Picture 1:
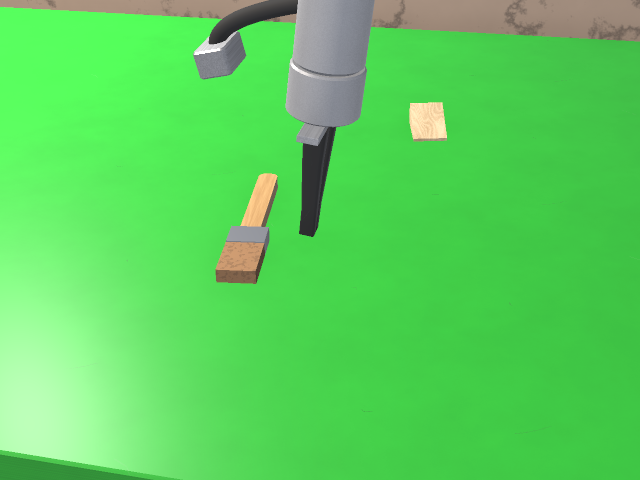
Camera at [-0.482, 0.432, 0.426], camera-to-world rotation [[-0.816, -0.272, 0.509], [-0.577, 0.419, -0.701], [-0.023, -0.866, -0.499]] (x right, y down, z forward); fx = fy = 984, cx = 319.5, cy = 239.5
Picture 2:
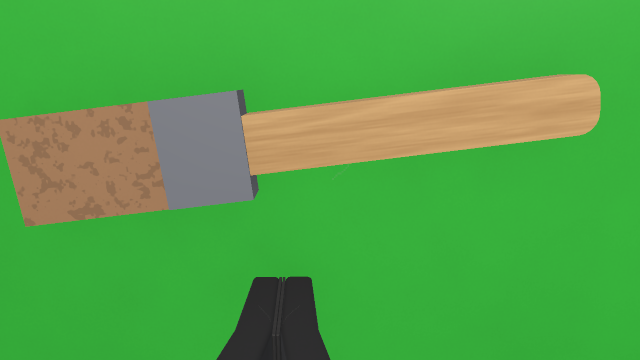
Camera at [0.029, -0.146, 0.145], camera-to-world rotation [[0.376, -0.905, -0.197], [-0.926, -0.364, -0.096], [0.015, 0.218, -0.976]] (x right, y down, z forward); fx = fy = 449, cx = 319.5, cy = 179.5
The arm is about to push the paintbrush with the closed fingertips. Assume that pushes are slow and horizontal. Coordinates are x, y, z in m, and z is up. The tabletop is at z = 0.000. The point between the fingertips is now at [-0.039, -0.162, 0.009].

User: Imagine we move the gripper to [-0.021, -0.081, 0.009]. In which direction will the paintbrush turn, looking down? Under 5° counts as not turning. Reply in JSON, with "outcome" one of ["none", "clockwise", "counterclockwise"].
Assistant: {"outcome": "clockwise"}

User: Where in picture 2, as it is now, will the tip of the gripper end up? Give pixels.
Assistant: [53, 151]

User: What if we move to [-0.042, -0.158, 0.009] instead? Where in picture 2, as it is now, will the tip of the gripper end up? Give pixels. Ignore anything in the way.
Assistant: [266, 297]

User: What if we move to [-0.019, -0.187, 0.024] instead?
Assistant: [383, 290]
